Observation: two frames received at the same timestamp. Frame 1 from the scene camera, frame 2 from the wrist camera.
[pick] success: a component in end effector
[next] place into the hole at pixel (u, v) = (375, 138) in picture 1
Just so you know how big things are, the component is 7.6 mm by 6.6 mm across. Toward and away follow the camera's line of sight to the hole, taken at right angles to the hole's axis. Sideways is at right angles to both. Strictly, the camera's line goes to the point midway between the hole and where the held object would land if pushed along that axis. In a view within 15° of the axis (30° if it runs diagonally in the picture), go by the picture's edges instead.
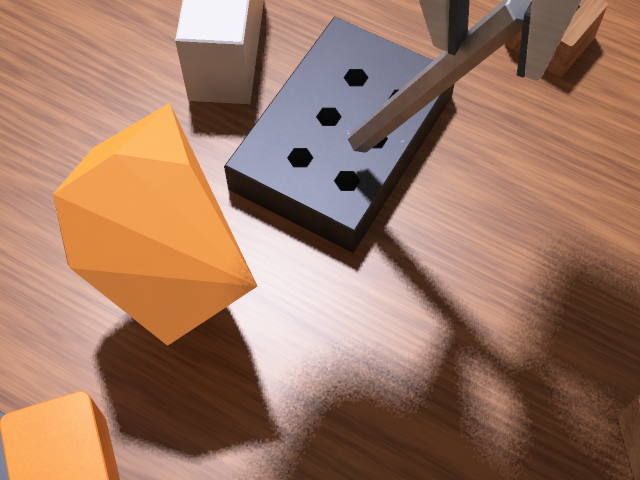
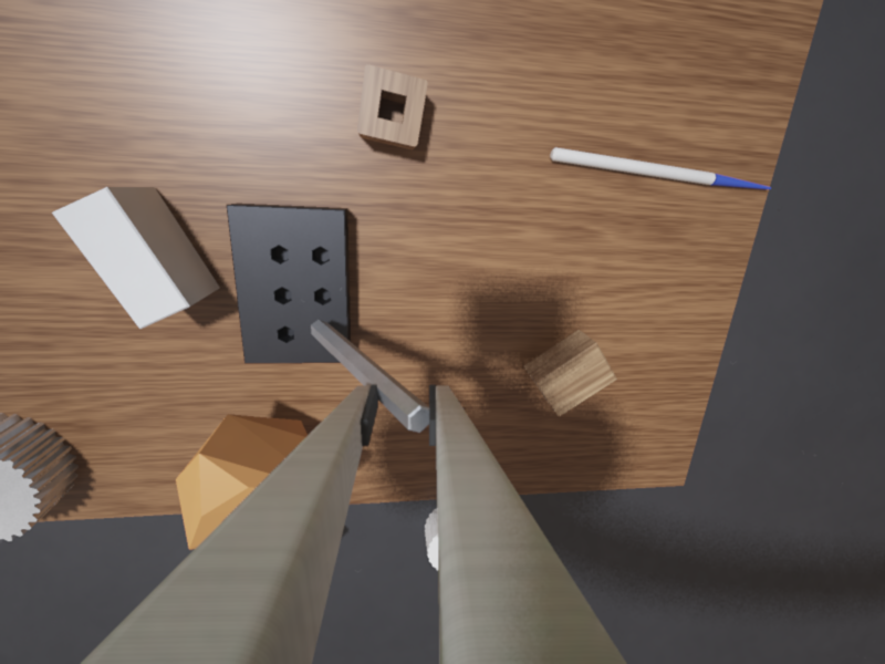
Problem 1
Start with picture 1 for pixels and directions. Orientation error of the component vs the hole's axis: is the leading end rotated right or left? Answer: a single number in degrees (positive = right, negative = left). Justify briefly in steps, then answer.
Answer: Leading end at [359, 141]
50 mm back along its center line: [444, 71]
If it were straight, that would be at [365, 25]
The difference has a component of 82.1 px right
At about 4.18 px/mm, that's 82.1 / 4.18 = 19.6 mm
Its back end leans asin(19.6 / 50) = 23° that way, so its leading end points left
Answer: -23
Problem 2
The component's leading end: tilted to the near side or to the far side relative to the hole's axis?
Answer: far side
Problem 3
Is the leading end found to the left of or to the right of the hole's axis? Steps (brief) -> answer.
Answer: Leading end at [359, 141], hole at [375, 138]
Gap along the axis ≈ 11.5 mm
Pushed straight in, it lands at [357, 163]
Its miss has a component of 15.3 px left
Scale that way ≈ 3.33 px/mm
Offset = 15.3 / 3.33 = 4.6 mm
Answer: left
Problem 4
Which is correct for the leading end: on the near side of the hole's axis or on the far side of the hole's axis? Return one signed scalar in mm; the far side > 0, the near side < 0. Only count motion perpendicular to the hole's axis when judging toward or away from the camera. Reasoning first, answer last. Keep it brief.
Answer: Picture 1: leading end at [359, 141], hole at [375, 138]
Picture 2: leading end at [319, 328], hole at [322, 296]
Let g be the gap along the axis, d the offset away from picture 1's camera, and s the offset to the right in picture 1
s ≈ -4.6 mm
In picture 1 it looks -1.2 mm out along the axis: 0.56 g + 0.83 d + 0.01 s = -1.2
In picture 2 it looks 11.9 mm out along the axis: 0.29 g - 0.55 d - 0.79 s = 11.9
Solving: g = 11.3 mm, d = -9.0 mm
Answer: -9.0
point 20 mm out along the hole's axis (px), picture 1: [378, 99]
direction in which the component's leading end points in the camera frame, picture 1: [-0.37, 0.24, 0.90]
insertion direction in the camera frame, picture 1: [0.00, 0.46, 0.89]
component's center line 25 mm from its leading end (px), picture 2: [340, 347]
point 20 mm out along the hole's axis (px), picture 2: [315, 309]
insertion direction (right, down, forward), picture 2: [-0.13, -0.33, 0.94]
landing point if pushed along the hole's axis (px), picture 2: [323, 319]
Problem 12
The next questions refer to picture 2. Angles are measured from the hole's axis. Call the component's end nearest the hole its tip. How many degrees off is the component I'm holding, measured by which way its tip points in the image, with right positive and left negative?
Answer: -22°
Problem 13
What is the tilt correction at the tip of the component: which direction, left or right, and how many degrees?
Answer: Right, 22°
